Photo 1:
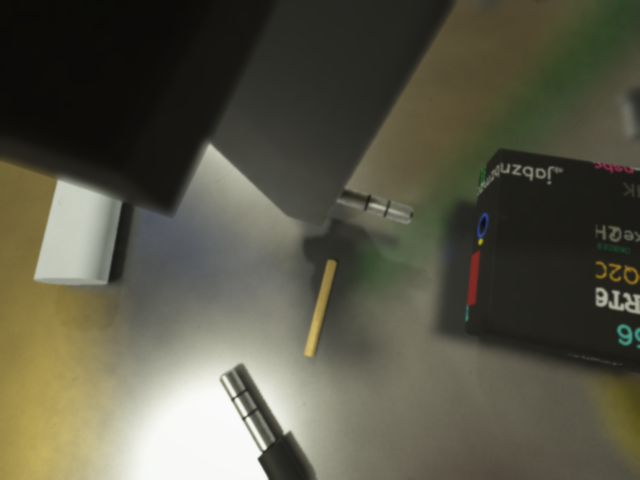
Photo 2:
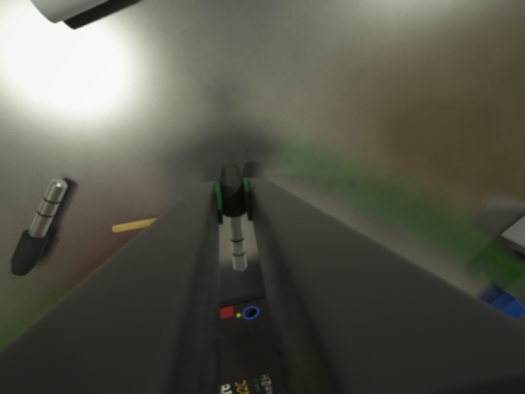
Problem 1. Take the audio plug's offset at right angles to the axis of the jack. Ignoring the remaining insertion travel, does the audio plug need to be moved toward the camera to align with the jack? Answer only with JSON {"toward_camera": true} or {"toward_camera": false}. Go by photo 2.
{"toward_camera": true}

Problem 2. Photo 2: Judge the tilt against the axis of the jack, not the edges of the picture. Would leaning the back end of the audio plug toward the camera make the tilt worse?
Yes

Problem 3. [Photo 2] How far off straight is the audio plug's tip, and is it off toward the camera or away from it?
3°, away from the camera

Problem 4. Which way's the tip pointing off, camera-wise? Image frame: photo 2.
Away from the camera.

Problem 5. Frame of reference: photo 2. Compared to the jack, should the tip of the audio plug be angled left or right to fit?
Right.
